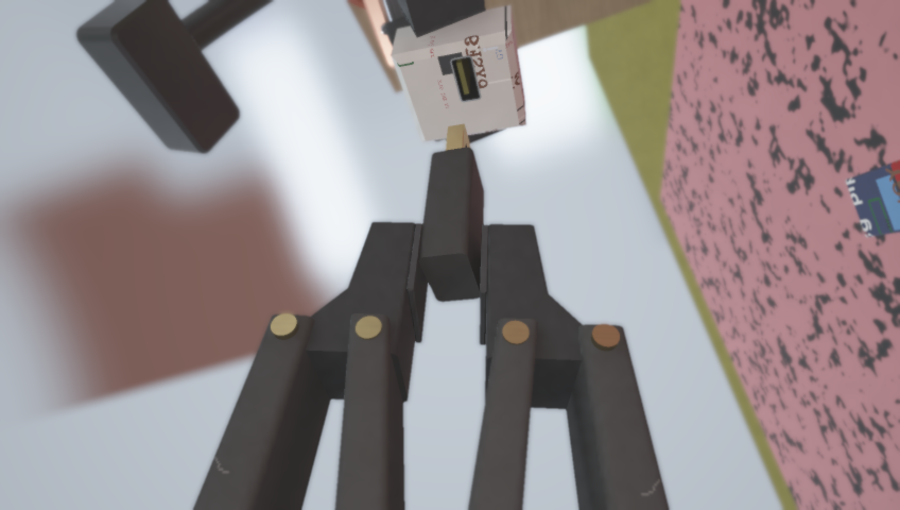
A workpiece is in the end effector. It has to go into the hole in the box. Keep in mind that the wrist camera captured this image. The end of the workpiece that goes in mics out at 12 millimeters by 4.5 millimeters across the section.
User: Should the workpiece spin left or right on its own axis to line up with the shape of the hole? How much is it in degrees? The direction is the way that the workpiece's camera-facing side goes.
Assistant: 0°

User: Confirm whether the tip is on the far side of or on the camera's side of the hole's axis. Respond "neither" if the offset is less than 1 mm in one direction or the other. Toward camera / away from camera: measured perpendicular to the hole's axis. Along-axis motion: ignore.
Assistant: far side

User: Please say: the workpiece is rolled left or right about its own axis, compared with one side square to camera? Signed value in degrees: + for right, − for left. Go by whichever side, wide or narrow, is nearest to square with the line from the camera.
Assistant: -16

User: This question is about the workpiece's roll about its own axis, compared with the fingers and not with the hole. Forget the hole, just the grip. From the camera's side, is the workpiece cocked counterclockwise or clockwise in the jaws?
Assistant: counterclockwise

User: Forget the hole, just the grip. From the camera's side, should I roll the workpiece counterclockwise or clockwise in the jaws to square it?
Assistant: clockwise

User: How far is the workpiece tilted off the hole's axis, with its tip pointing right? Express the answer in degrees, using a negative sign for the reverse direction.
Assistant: 0

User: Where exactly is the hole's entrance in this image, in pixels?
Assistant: (466,79)

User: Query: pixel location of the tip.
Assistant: (461,142)

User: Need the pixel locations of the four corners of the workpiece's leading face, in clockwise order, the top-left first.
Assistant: (447,125), (464,123), (474,159), (458,161)

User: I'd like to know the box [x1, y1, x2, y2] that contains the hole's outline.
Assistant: [451, 56, 480, 101]

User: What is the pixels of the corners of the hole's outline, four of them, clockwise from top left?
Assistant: (451,60), (470,56), (480,98), (462,101)

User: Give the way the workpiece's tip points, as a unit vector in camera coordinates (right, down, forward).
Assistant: [0.06, -0.77, 0.64]

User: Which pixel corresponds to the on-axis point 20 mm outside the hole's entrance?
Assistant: (462,125)

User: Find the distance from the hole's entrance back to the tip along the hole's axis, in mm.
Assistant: 15.1 mm

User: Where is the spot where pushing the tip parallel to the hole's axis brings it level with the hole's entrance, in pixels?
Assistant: (463,109)

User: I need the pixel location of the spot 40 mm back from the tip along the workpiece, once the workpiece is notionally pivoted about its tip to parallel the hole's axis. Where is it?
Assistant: (452,260)
